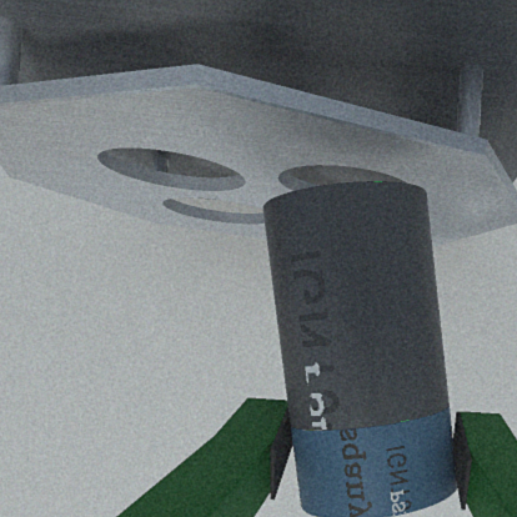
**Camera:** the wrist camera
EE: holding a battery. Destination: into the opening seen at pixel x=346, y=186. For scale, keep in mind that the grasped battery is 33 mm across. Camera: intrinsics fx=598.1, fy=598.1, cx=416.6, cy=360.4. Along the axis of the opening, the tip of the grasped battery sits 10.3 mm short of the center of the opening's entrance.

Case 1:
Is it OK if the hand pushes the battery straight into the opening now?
Not yet. Tilt the battery's rear end 11° to the left and 2° toward the viewer, pivoting on its tip. Move the battery 0.0283 m away from the viewer. Then push it straight in.
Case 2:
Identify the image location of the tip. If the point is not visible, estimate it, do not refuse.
(345, 200)
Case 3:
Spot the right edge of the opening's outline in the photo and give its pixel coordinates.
(413, 193)
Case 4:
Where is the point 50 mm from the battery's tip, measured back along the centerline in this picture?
(374, 442)
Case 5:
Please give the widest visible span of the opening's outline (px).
136 px
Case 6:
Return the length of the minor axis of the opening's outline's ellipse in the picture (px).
36 px
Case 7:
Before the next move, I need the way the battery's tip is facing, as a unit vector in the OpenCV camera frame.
[-0.11, -0.99, -0.07]
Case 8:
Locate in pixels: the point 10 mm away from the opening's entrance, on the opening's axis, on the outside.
(344, 226)
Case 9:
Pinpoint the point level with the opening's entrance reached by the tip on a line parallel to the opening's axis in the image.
(349, 149)
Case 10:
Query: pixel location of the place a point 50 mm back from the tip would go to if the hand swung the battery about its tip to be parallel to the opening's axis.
(329, 446)
